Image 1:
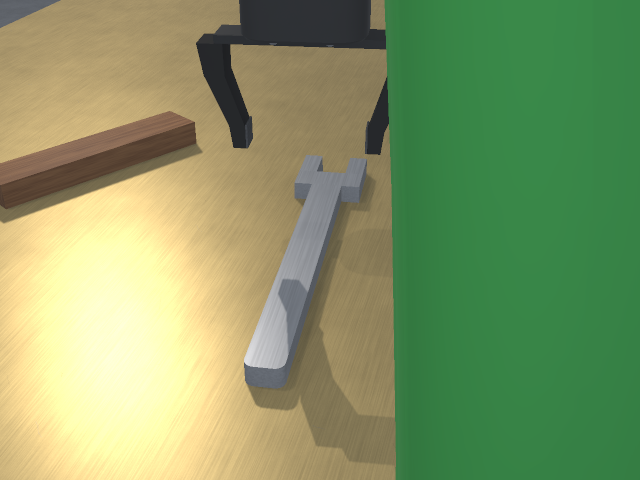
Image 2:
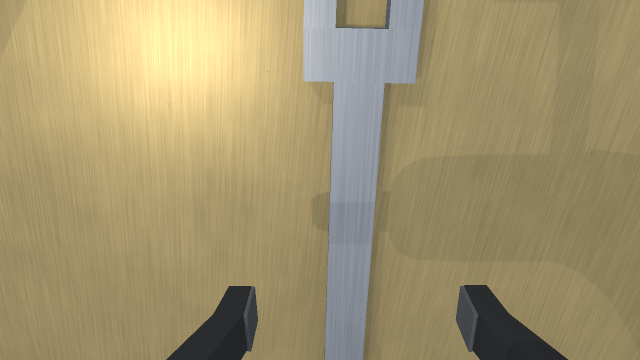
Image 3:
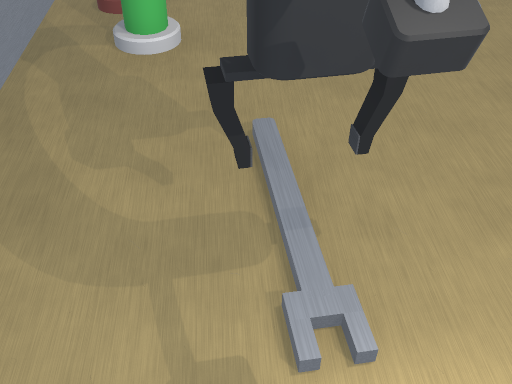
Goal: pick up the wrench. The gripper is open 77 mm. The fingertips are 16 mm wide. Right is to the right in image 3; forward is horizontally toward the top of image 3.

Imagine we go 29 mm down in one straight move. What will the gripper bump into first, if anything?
Nothing
